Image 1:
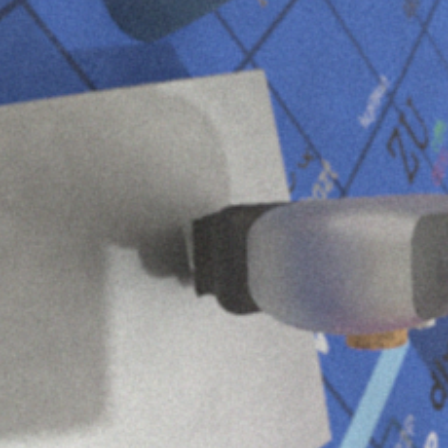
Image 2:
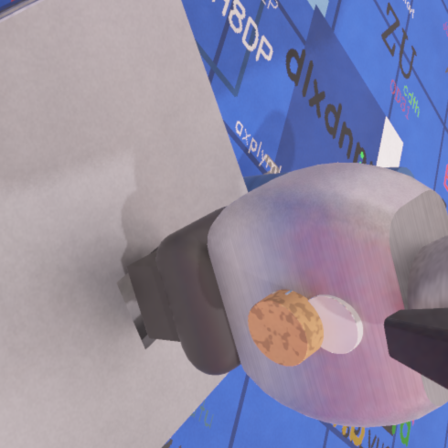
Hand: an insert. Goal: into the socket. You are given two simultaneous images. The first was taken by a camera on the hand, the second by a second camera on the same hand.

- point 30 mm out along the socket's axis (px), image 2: [276, 306]
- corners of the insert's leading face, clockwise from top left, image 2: [126, 267], [176, 240], [196, 305], [147, 335]
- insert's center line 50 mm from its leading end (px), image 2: [382, 295]

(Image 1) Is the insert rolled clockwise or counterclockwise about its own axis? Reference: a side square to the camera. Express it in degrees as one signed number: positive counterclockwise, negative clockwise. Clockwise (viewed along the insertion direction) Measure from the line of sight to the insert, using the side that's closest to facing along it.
+6
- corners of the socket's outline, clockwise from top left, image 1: [181, 222], [233, 206], [247, 277], [197, 298]
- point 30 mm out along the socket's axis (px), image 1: [327, 245]
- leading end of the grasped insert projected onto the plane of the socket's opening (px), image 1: [209, 253]
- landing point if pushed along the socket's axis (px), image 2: [152, 285]

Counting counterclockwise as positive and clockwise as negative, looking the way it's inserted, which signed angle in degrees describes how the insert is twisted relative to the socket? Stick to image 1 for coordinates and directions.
-10°

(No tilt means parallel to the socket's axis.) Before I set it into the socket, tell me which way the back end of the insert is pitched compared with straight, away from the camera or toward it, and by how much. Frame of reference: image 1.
Toward the camera by 4°

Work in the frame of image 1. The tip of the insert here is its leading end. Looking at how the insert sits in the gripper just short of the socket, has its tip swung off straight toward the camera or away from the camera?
Its tip has swung 4° away from the camera.
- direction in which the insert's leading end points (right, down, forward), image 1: [-0.60, 0.03, 0.80]
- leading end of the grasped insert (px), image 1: [219, 253]
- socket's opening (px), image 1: [215, 251]
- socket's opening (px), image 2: [155, 294]

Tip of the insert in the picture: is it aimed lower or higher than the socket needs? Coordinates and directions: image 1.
higher

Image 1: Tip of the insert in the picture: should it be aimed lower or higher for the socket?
lower
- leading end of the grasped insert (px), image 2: [162, 286]

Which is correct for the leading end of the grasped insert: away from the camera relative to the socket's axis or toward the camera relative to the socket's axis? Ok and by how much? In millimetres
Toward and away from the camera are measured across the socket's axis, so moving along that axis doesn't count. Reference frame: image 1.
toward, 2 mm

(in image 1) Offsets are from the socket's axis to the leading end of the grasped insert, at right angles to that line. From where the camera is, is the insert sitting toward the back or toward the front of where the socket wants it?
front
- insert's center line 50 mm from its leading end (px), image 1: [417, 259]

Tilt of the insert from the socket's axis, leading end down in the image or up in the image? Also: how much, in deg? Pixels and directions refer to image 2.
down, 2°

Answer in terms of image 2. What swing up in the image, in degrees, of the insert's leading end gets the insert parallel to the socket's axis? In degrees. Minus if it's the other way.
+2
